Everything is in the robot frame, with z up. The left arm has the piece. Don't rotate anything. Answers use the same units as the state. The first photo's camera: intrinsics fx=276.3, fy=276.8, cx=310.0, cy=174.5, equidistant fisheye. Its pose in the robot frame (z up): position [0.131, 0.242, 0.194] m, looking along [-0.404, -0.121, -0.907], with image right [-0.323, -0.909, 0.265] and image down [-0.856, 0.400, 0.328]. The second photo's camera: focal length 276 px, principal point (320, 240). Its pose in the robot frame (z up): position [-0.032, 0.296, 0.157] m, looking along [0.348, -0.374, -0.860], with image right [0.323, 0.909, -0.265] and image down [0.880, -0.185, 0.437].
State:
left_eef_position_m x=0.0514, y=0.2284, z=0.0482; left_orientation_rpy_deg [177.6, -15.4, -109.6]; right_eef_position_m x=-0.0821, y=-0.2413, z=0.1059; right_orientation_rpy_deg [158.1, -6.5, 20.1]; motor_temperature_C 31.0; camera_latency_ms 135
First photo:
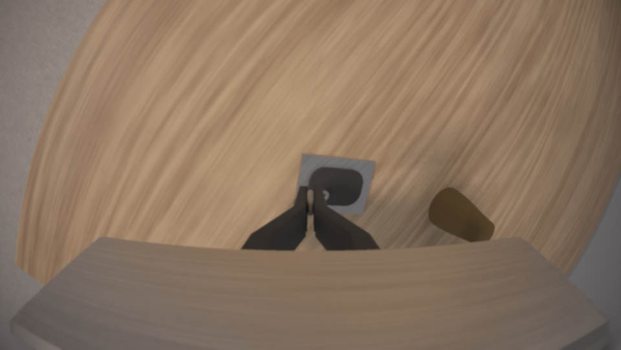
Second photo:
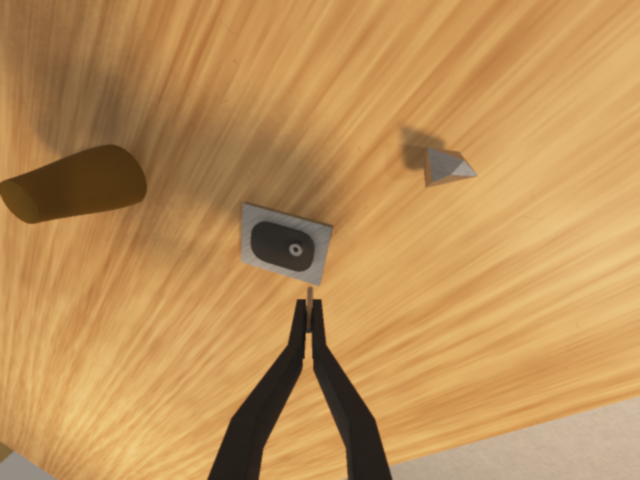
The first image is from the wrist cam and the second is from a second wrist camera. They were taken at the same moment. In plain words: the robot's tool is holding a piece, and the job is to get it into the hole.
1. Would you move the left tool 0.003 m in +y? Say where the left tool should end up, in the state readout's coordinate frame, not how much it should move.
x=0.0514, y=0.2314, z=0.0482
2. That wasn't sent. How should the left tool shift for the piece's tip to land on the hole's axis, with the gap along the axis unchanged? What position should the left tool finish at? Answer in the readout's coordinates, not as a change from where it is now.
x=0.0338, y=0.2179, z=0.0482
